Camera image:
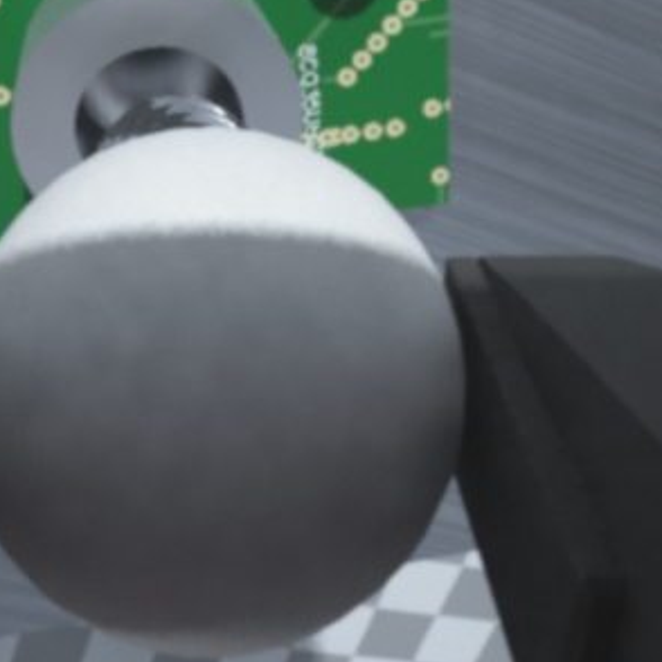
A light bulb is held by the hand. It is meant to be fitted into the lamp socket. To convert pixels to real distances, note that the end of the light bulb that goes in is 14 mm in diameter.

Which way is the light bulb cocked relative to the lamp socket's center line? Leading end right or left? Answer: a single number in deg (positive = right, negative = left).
1

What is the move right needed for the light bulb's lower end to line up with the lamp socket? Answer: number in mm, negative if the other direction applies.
-0.6

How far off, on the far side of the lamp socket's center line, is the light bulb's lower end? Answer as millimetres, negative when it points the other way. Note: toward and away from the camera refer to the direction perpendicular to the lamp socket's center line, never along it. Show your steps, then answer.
Leading end at (176, 172), lamp socket at (159, 127)
Gap along the axis ≈ 6.3 mm
Pushed straight in, it lands at (169, 141)
Its miss has a component of 15.7 px to the far side
Scale that way ≈ 10.45 px/mm
Offset = 15.7 / 10.45 = 1.5 mm
Final answer: 1.5

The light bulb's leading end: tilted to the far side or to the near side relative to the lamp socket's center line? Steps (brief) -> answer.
Leading end at (176, 172)
30 mm back along its center line: (209, 375)
If it were straight, that would be at (226, 413)
The difference has a component of 39.8 px to the near side
At about 15.26 px/mm, that's 39.8 / 15.26 = 2.6 mm
Its rear end leans asin(2.6 / 30) = 5° that way, so its leading end points to the far side
Final answer: far side
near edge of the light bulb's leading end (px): (161, 95)
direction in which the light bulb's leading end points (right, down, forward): [-0.09, -0.31, 0.95]
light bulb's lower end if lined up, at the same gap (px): (165, 157)
